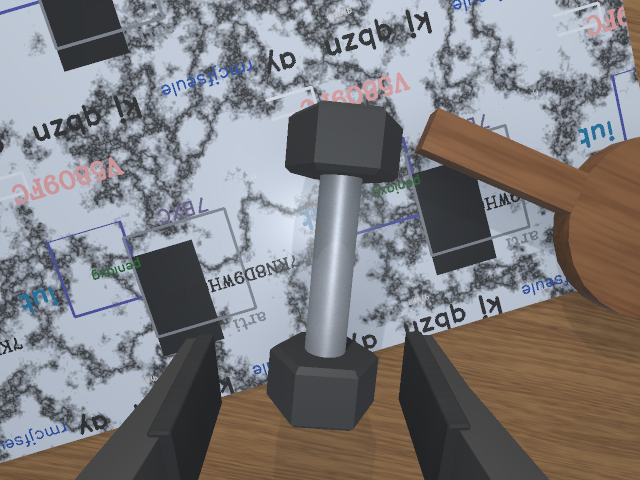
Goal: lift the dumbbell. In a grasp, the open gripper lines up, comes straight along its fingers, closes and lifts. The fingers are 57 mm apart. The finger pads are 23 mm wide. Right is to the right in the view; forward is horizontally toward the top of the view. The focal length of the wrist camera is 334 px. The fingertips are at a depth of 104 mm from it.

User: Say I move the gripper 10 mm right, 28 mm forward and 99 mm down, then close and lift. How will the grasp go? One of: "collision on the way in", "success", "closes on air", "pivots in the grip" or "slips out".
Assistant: success

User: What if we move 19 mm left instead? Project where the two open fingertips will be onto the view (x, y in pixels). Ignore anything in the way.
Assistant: (154, 370) and (339, 367)

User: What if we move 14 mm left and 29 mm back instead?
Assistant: (174, 459) and (355, 455)

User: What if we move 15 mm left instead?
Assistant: (169, 370) and (354, 367)
